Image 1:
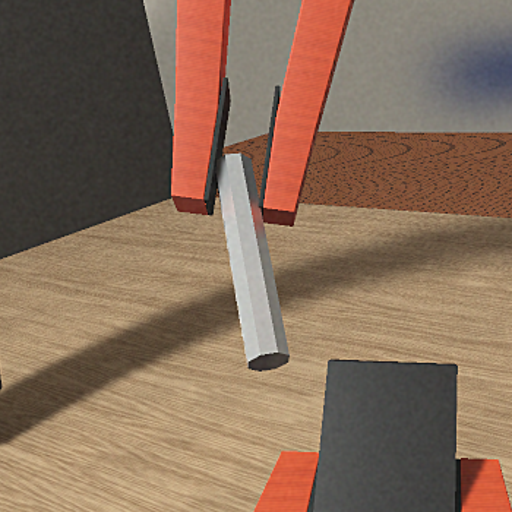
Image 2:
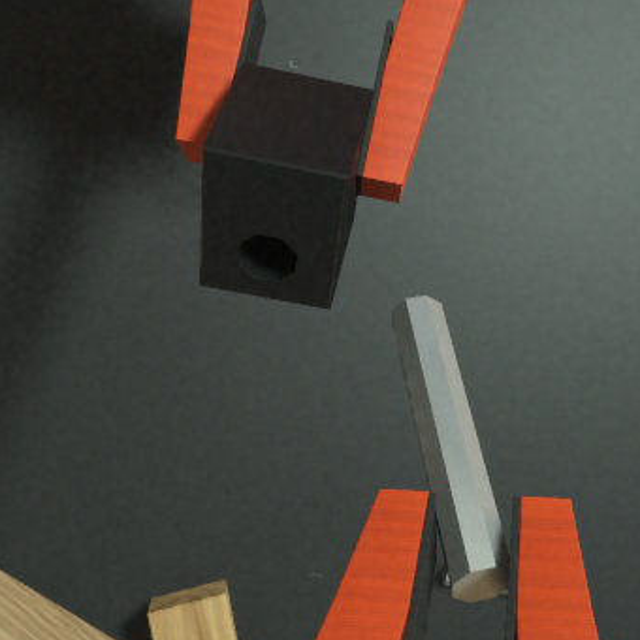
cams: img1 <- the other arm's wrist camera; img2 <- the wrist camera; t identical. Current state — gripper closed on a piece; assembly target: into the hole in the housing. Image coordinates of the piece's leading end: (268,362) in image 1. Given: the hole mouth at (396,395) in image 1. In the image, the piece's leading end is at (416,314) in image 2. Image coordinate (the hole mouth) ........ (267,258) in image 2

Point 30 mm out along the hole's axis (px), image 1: (405,232)
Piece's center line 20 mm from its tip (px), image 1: (249,258)
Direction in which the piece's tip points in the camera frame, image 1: [0.26, 0.85, -0.45]
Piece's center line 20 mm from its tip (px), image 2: (445,433)
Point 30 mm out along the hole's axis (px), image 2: (208,428)
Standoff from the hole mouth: 5.0 mm
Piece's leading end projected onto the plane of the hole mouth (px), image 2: (420,289)
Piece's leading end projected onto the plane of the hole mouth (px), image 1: (264,391)
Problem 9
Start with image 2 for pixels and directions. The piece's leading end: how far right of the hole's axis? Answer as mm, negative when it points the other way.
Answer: +21.1
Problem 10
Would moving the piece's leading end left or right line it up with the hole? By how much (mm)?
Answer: 21.1 mm left
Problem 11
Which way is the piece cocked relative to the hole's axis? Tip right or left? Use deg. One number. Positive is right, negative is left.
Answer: -17
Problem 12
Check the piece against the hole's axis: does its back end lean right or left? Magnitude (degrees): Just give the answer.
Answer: 17° right
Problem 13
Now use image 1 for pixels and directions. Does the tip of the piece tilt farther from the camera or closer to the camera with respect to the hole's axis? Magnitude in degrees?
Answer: 3° closer
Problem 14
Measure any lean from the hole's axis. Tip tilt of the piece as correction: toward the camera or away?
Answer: As correction, the tip should be tilted 3° away from the camera.
